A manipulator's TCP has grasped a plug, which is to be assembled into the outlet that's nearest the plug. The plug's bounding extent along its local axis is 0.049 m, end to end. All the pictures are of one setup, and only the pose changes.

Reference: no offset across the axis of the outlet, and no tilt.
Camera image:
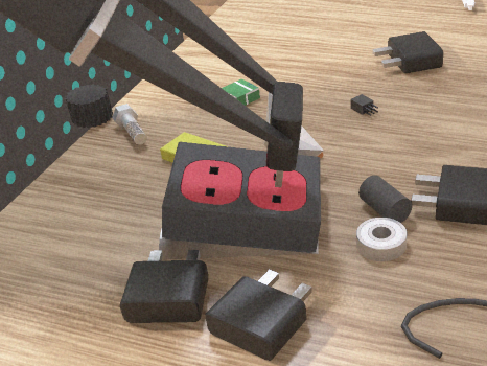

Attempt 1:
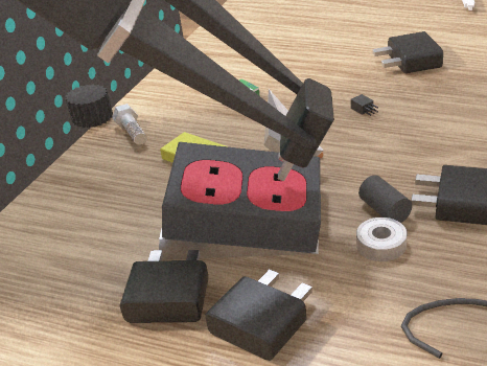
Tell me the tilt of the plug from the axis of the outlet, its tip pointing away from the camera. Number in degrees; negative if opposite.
-5
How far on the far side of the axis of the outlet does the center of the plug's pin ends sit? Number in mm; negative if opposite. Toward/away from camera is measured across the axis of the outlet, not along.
-3

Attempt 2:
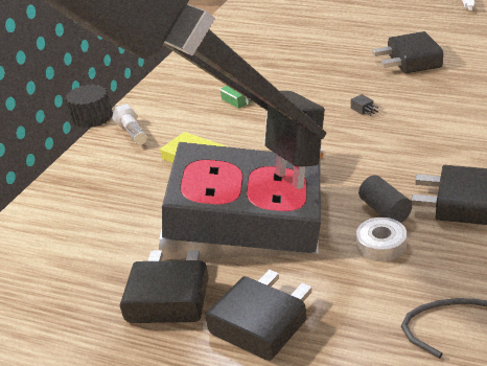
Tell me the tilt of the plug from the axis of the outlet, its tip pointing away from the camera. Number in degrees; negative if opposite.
-16
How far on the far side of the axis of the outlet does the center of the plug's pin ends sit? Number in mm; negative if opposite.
1

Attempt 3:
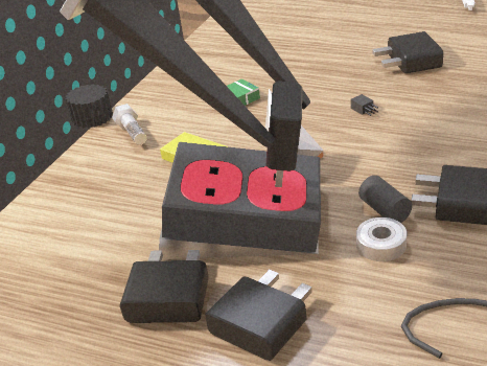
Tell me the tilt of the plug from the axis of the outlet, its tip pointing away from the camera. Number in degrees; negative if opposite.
0
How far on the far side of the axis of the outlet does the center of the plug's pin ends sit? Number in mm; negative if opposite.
0
